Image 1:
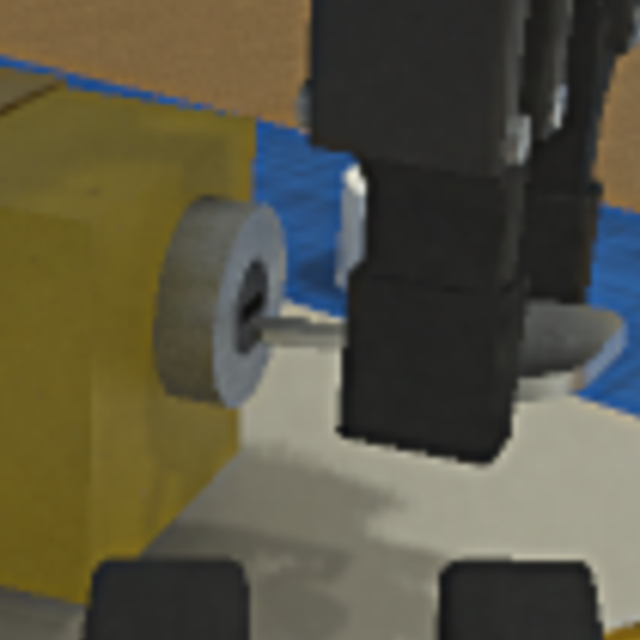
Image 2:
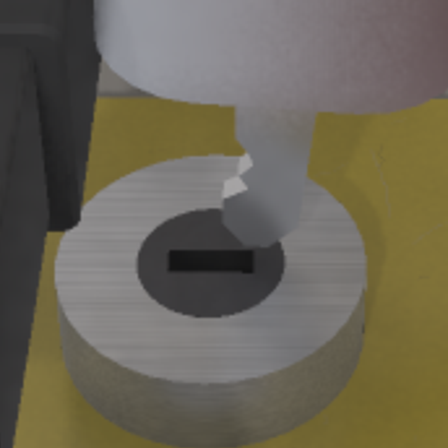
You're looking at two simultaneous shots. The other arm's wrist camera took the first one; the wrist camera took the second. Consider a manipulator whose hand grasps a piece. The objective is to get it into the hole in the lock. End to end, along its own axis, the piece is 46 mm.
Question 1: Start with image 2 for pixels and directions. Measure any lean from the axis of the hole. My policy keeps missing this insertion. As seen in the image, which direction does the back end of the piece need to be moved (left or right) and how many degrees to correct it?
Left, 4.9 degrees

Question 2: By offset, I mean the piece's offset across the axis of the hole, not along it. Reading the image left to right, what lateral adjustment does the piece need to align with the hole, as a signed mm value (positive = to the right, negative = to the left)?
-3.8 mm

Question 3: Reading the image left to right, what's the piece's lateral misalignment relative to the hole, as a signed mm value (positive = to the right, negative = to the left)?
+3.8 mm

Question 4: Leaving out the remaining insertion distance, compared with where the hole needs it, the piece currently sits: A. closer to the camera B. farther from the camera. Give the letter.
B

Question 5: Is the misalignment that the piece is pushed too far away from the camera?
Yes

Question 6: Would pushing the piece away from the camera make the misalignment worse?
Yes

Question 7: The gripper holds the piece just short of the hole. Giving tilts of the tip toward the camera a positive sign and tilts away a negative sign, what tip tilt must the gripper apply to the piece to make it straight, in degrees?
+8.3°
